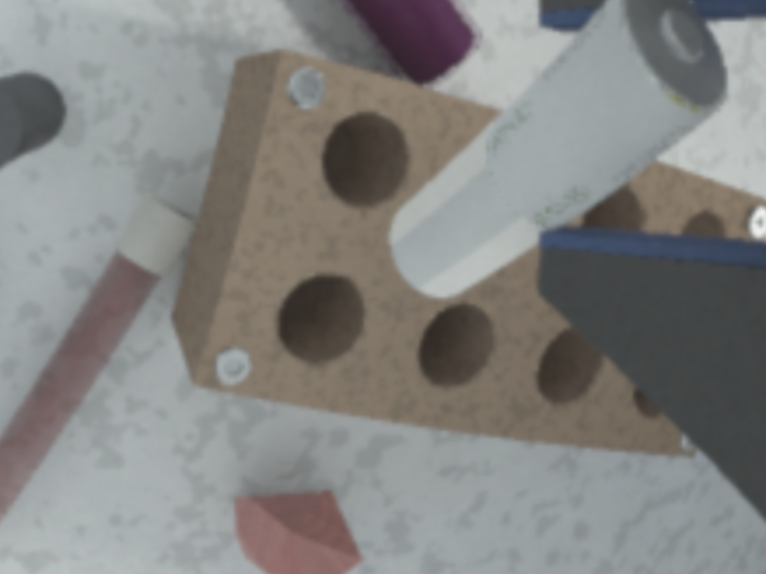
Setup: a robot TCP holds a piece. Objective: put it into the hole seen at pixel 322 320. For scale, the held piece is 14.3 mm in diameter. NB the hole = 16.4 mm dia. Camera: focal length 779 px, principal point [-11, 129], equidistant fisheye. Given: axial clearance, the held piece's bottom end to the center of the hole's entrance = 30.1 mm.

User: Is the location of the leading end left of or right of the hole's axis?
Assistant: Right

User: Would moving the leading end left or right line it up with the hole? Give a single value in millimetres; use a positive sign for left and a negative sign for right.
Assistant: 6

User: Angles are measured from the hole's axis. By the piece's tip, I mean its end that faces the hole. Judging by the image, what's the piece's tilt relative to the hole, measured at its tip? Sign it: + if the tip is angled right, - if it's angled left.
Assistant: -5.7°

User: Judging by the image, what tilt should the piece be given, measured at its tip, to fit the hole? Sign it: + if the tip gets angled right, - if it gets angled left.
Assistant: 5.7°

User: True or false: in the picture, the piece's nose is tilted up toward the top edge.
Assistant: False

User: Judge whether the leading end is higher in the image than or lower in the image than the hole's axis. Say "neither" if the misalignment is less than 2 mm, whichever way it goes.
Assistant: Higher

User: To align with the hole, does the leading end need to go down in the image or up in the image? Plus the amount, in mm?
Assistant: Down, 19 mm
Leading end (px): [434, 247]
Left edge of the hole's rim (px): [278, 321]
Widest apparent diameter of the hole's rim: 94 px
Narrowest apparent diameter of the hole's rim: 82 px
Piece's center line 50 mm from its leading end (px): [678, 39]
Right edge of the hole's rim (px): [365, 318]
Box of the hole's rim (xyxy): [278, 274, 365, 364]
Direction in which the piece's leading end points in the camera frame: [0.01, 0.47, 0.88]
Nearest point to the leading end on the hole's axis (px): [381, 380]
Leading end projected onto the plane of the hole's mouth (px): [362, 213]
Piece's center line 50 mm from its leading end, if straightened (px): [668, 363]
